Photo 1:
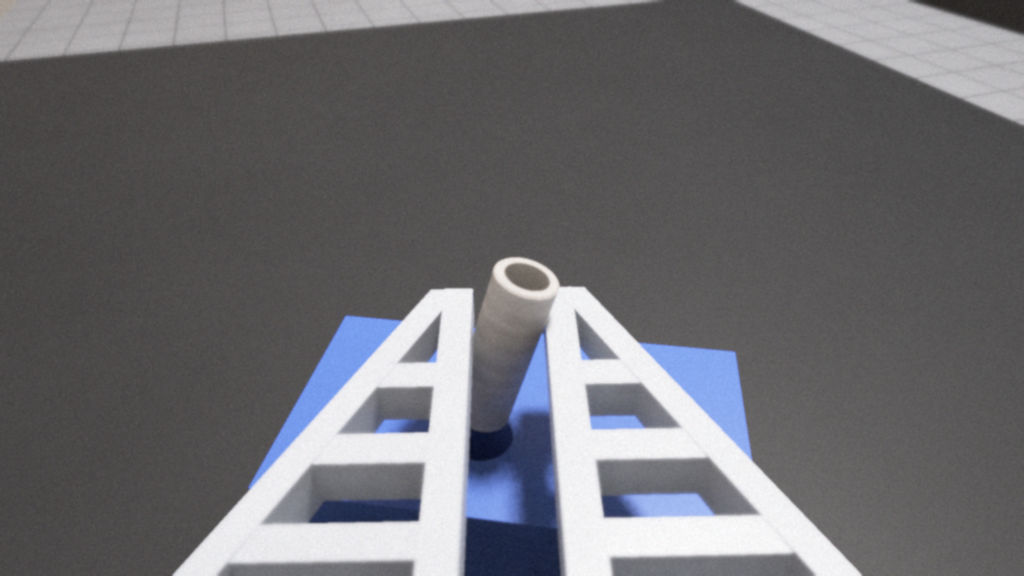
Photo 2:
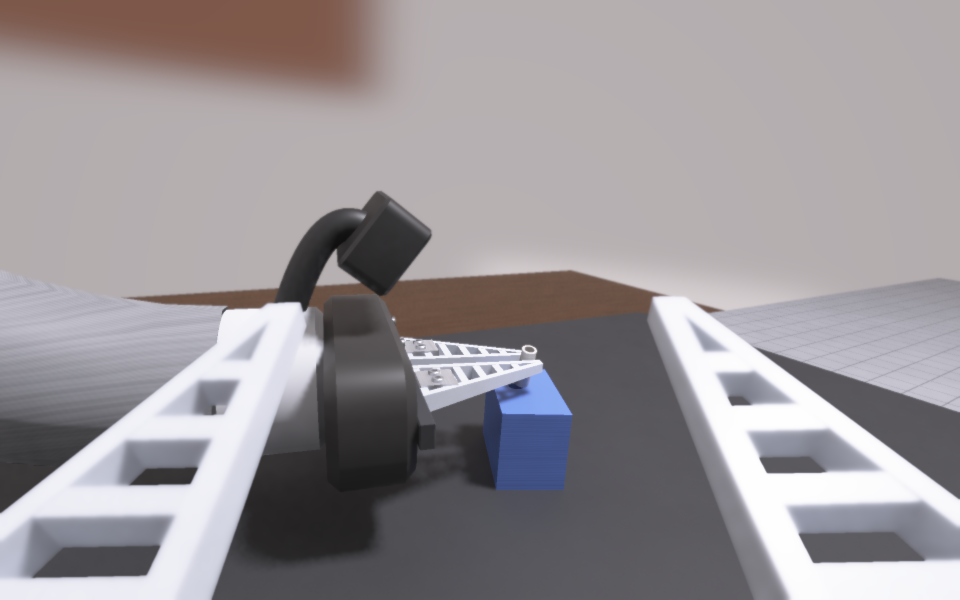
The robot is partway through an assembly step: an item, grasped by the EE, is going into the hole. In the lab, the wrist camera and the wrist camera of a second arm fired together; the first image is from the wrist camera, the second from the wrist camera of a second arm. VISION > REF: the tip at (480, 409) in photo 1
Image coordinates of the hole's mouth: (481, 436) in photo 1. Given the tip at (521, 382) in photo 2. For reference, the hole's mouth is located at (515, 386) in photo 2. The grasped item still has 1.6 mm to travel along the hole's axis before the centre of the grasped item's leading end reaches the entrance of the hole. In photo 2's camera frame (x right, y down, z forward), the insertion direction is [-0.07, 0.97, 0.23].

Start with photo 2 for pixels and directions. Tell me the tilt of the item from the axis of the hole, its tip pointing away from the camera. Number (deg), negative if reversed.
+15

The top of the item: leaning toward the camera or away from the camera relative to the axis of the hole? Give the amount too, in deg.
Toward, 15°

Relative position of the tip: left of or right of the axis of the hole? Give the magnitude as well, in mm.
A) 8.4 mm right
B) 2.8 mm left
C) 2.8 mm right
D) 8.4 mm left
C

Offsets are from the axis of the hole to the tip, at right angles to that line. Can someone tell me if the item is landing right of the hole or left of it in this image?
It's landing right of it.
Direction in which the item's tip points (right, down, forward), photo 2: [-0.15, 0.87, 0.48]
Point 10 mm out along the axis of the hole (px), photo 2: (517, 367)
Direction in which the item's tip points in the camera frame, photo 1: [-0.27, 0.79, 0.55]
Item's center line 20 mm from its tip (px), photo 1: (525, 282)
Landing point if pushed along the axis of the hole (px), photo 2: (521, 385)
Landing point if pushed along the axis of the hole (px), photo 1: (481, 418)
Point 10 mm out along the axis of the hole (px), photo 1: (478, 376)

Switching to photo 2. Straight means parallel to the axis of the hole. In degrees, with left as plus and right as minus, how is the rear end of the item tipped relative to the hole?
-6°

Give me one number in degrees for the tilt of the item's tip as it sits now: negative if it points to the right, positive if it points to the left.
+6°

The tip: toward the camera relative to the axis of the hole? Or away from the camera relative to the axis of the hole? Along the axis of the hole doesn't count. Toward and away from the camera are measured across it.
Away

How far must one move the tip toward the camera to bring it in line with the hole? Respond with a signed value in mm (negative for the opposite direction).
+1.3
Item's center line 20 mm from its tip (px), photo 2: (529, 350)
